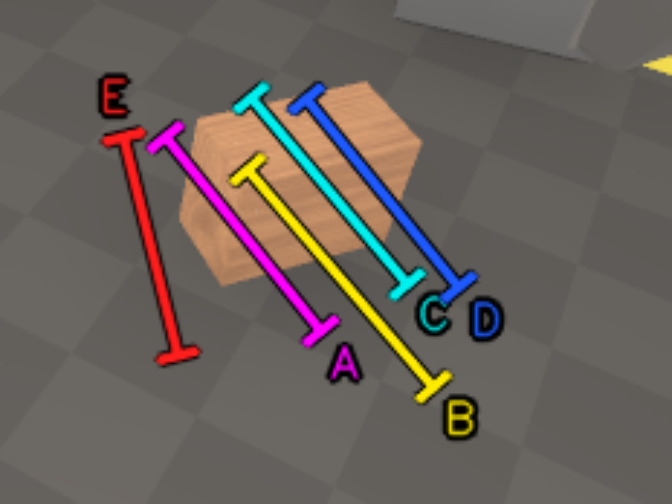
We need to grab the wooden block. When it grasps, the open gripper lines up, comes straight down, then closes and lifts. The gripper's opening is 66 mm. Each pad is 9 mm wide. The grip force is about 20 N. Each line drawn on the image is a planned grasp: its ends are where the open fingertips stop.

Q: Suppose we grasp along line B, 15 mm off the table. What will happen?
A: A finger hits the wooden block on the way in.
